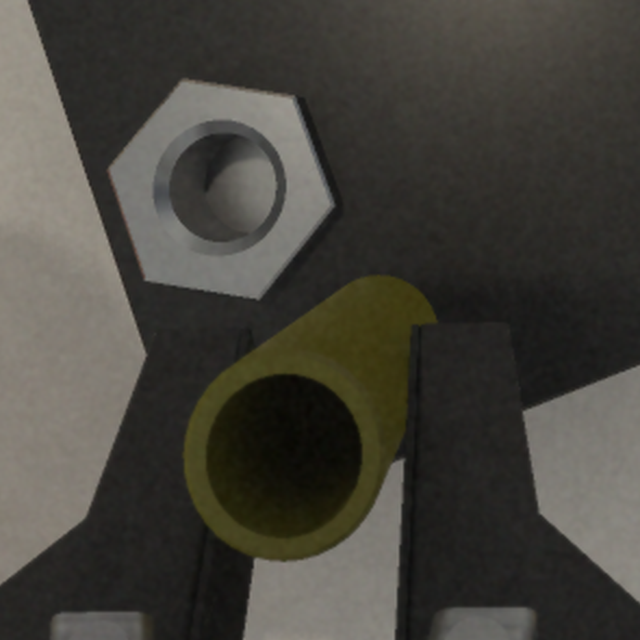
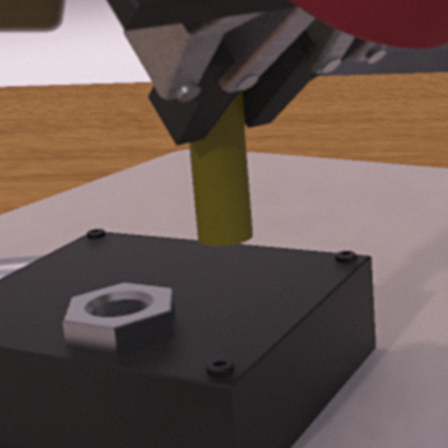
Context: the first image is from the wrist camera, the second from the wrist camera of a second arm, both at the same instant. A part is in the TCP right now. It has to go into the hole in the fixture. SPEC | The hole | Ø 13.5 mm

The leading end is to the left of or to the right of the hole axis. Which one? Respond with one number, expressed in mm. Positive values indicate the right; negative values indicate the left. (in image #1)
22
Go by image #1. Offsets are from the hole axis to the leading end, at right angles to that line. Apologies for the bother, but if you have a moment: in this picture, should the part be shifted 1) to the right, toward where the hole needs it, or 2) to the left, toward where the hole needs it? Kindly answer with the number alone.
2
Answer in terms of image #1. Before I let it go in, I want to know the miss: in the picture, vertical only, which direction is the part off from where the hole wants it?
Down
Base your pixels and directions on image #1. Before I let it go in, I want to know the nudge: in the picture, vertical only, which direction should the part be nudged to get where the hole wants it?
Up
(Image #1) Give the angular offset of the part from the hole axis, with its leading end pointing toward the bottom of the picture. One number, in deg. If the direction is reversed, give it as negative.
1
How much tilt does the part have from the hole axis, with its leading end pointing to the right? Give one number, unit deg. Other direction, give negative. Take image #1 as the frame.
-1
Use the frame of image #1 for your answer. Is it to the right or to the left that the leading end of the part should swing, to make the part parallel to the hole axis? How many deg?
Right, 1 degree
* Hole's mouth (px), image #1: (219, 187)
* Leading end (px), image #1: (378, 336)
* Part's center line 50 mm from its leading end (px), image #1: (301, 433)
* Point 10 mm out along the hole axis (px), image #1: (197, 190)
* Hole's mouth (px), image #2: (119, 303)
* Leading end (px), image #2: (225, 237)
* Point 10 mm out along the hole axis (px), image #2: (114, 264)
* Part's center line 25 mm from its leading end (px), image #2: (216, 134)
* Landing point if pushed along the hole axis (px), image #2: (230, 291)
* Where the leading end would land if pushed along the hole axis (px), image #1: (393, 319)
